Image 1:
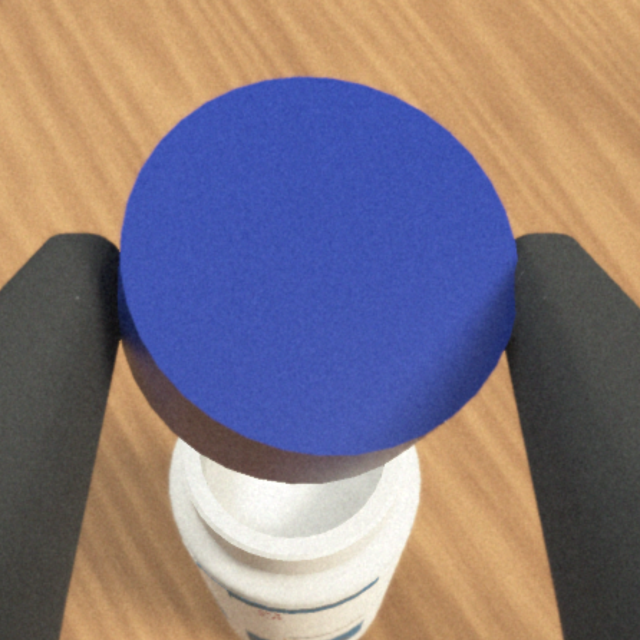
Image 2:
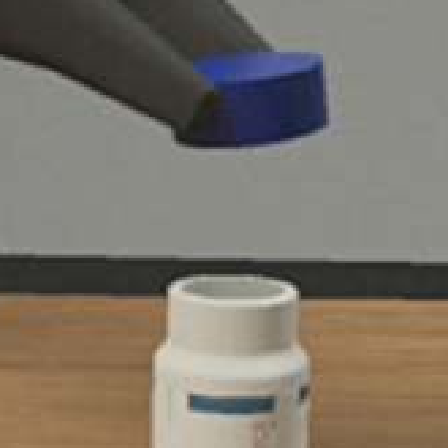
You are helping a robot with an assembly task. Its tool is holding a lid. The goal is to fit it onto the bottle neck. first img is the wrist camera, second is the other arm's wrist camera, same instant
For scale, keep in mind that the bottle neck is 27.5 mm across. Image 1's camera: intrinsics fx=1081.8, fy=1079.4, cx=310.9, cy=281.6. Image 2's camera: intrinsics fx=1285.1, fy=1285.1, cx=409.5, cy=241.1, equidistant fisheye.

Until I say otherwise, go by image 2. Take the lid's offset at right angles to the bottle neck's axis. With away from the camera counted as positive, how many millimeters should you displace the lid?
2 mm

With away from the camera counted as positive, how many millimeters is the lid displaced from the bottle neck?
-2 mm

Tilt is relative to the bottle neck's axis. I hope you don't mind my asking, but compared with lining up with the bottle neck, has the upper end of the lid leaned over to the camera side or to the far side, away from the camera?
Camera side

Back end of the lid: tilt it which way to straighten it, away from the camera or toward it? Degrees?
Away from the camera, 8°

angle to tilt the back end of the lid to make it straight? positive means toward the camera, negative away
-8°

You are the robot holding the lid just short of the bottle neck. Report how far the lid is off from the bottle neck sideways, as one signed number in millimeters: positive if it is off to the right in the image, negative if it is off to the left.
+2 mm

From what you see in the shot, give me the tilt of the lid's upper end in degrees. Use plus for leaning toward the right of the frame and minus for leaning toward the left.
-9°
